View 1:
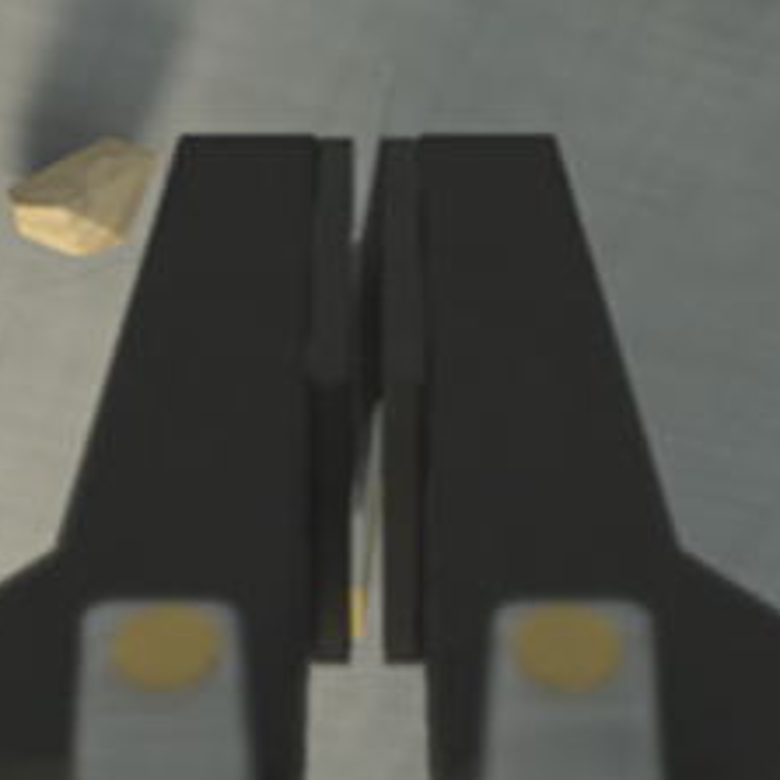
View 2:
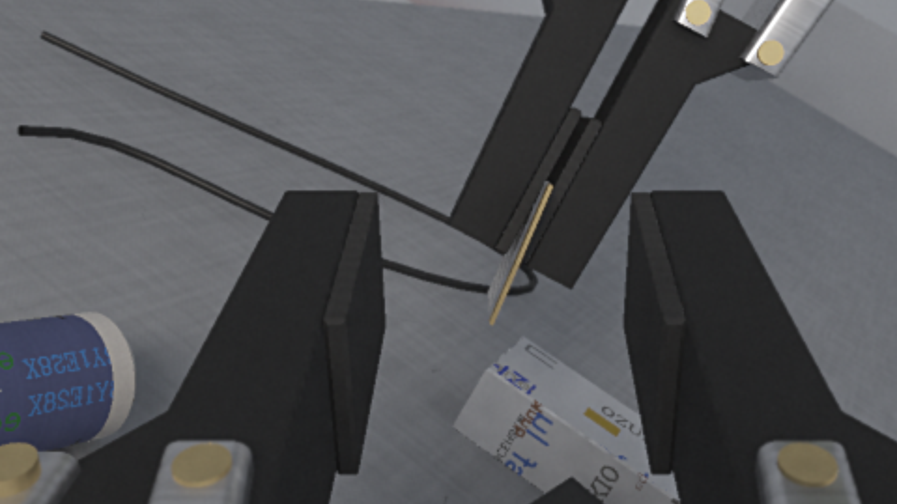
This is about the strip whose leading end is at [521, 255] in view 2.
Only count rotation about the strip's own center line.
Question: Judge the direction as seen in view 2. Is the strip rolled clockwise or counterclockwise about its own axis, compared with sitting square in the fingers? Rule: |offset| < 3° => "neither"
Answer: Counterclockwise
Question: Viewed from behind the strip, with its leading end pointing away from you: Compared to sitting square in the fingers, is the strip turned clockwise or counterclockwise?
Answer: Clockwise
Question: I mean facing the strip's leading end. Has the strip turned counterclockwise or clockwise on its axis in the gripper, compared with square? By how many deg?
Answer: 5° counterclockwise
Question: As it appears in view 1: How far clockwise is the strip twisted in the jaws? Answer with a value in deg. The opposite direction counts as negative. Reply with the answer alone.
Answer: 5
